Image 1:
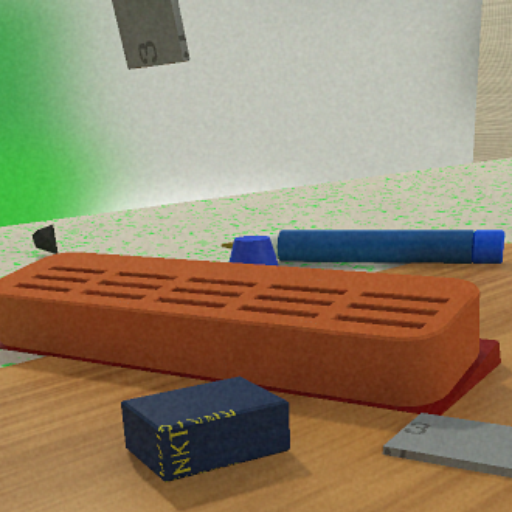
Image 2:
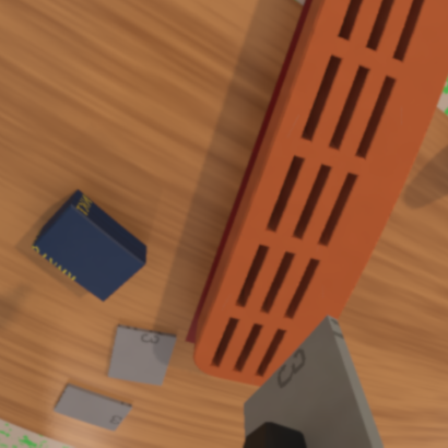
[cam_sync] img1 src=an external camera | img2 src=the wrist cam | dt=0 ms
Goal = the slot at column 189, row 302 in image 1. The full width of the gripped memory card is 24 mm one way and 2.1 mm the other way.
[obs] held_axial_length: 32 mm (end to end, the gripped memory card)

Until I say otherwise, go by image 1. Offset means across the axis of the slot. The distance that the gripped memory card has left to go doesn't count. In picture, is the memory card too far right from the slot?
Yes
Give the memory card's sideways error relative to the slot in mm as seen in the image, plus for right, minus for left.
+2.8 mm
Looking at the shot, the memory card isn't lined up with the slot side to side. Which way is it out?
Right
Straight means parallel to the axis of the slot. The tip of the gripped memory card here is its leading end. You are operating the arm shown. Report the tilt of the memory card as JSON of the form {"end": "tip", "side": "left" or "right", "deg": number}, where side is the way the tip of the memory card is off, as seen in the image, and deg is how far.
{"end": "tip", "side": "right", "deg": 3}
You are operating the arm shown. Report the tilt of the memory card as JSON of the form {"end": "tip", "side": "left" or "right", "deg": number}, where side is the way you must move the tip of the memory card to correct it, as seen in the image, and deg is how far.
{"end": "tip", "side": "left", "deg": 3}
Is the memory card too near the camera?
Yes
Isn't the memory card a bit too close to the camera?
Yes
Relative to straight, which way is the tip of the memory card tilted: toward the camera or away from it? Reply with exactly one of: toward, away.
toward
